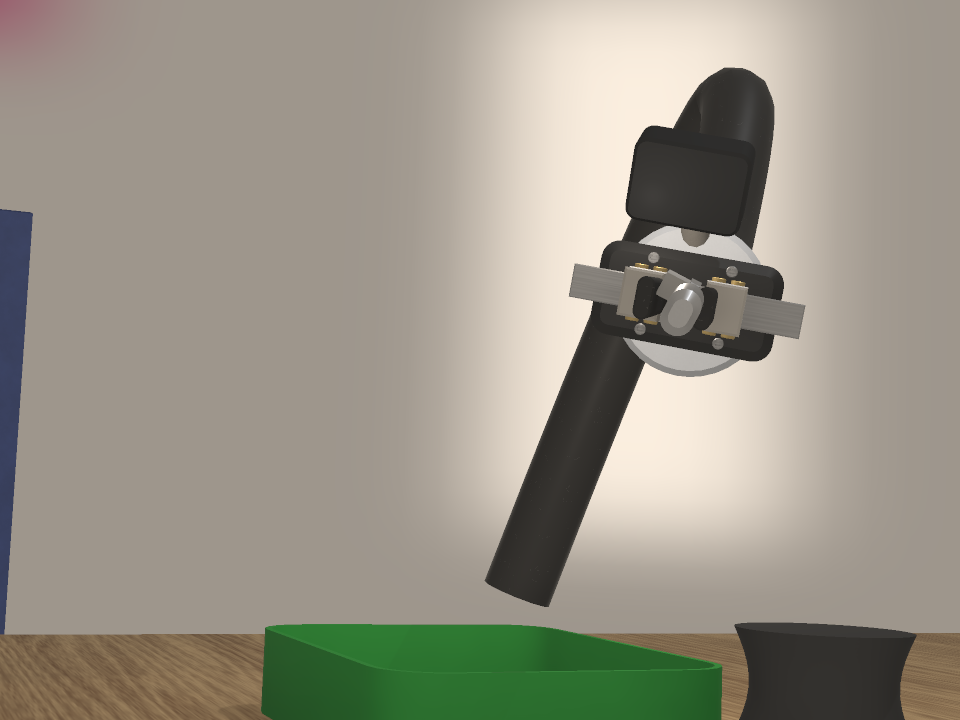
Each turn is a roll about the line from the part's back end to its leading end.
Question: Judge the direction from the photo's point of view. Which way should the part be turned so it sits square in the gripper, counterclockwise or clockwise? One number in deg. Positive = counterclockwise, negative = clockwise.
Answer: 18

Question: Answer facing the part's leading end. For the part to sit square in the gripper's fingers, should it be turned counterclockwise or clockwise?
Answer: Counterclockwise

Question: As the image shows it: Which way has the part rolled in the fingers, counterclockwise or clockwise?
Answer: Clockwise

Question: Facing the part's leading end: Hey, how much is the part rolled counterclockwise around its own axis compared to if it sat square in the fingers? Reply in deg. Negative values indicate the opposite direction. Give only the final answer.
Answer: -18
